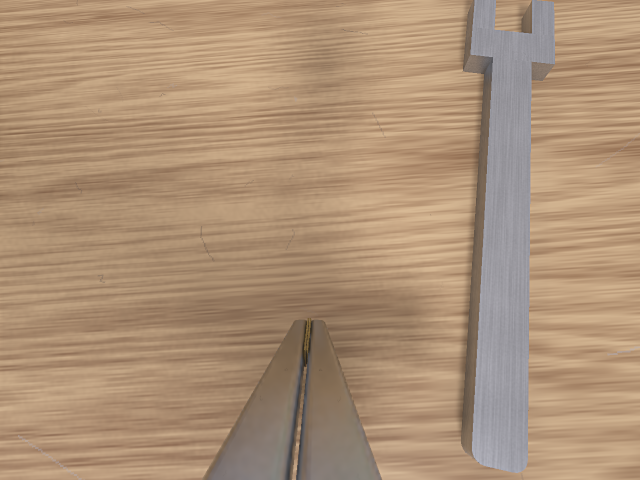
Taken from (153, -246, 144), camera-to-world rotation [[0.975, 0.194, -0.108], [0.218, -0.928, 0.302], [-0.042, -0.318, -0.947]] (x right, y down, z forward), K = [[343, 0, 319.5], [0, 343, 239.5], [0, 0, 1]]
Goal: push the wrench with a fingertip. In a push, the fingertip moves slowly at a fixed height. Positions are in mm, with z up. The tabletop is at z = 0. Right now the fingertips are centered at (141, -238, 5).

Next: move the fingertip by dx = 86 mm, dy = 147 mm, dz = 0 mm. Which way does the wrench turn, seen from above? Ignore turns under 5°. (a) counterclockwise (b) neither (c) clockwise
c

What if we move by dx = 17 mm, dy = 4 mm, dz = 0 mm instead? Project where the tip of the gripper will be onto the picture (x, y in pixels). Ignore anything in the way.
(353, 325)

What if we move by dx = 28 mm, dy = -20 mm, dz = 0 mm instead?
(371, 398)
